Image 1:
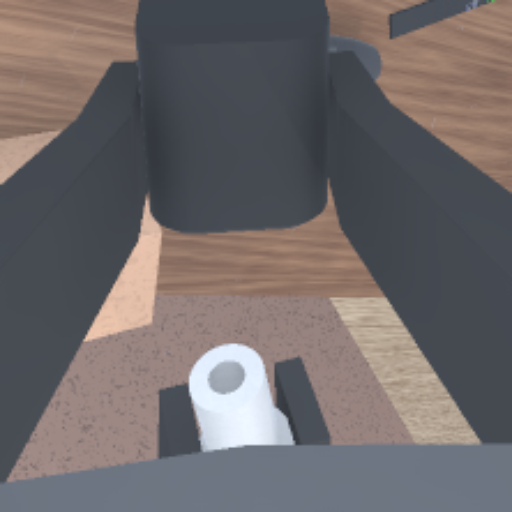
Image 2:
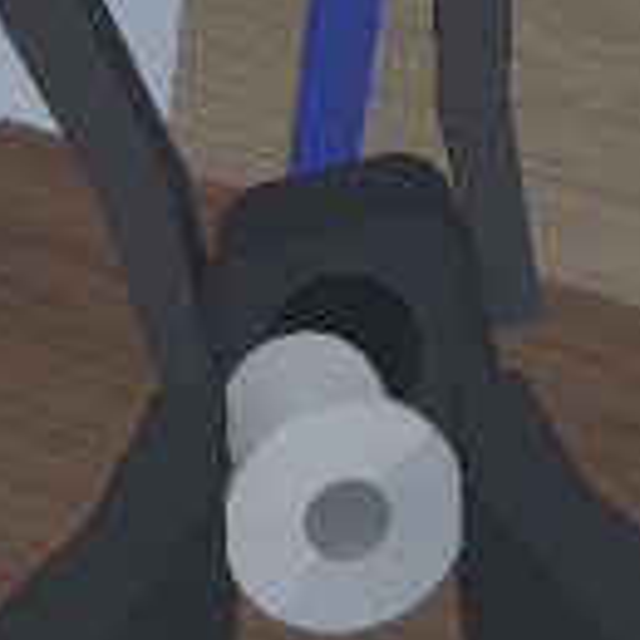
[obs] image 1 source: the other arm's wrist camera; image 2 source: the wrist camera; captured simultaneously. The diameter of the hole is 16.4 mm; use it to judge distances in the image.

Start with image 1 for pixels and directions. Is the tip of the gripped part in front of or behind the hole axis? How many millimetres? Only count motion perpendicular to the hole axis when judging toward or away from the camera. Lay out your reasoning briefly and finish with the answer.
Image 1: tip at (226, 376), hole at (235, 195)
Image 2: tip at (302, 408), hole at (344, 350)
Let g be the gap along the axis, d the offset away from image 1's camera, and s the offset to the right in image 1
s ≈ -2.8 mm
In image 1 it looks 30.9 mm out along the axis: 0.8 g - 0.6 d - 0.01 s = 30.9
In image 2 it looks 4.7 mm out along the axis: 0.3 g + 0.94 d - 0.16 s = 4.7
Solving: g = 33.9 mm, d = -6.3 mm
Answer: In front, 6.3 mm

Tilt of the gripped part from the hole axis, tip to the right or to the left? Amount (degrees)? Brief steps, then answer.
Tip at (226, 376)
10 mm back along its center line: (236, 412)
If it were straight, that would be at (228, 418)
The difference has a component of 7.9 px to the right
At about 5.53 px/mm, that's 7.9 / 5.53 = 1.4 mm
Its tail end leans asin(1.4 / 10) = 8° that way, so its tip points to the left
Answer: Left, 8°

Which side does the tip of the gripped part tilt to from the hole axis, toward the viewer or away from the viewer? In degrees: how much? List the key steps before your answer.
Tip at (226, 376)
10 mm back along its center line: (236, 412)
If it were straight, that would be at (228, 418)
The difference has a component of 4.4 px away from the viewer
At about 4.64 px/mm, that's 4.4 / 4.64 = 0.9 mm
Its tail end leans asin(0.9 / 10) = 5° that way, so its tip points toward the viewer
Answer: Toward, 5°
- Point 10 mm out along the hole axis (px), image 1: (236, 243)
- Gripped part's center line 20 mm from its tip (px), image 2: (343, 510)
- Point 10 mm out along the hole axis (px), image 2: (346, 381)
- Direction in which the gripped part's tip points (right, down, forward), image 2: [-0.28, -0.26, 0.92]
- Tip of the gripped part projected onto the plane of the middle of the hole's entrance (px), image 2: (304, 298)
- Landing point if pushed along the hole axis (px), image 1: (219, 221)
